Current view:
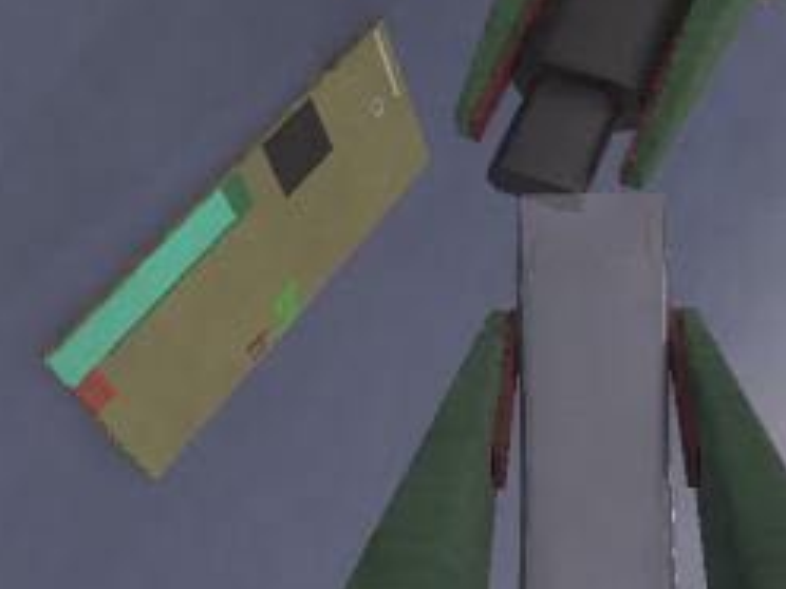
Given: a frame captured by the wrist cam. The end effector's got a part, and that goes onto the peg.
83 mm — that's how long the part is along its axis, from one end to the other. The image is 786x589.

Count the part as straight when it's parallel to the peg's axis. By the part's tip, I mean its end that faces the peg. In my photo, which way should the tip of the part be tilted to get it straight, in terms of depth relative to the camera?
Away from the camera
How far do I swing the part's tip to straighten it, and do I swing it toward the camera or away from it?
3°, away from the camera
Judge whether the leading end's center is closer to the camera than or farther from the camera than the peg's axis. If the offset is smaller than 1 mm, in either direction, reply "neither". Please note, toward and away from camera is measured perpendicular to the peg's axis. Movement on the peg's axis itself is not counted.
Closer
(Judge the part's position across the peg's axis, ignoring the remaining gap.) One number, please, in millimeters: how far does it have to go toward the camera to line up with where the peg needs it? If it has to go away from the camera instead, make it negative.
-10.7 mm
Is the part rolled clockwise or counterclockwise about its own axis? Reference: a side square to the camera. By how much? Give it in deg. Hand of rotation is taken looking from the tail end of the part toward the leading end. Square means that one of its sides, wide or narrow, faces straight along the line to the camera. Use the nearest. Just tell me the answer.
0°
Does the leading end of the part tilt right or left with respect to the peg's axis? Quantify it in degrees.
Left, 22°
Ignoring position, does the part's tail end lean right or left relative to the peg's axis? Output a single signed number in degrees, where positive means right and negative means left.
22
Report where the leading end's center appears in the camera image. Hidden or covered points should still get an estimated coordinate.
(591, 209)
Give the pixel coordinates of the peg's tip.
(533, 190)
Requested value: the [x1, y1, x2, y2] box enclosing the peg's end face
[486, 167, 582, 212]
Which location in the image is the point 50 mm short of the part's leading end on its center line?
(596, 548)
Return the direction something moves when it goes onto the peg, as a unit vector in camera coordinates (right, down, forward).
[0.34, -0.80, 0.50]
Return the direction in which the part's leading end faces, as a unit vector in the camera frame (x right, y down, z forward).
[-0.01, -0.92, 0.40]
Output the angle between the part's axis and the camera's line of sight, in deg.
64°
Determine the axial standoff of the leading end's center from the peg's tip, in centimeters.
0.54 cm
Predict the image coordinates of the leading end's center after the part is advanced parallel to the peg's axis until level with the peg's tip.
(603, 181)
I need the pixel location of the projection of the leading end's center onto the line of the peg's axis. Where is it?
(521, 216)
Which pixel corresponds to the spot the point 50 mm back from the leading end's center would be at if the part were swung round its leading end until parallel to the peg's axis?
(461, 513)
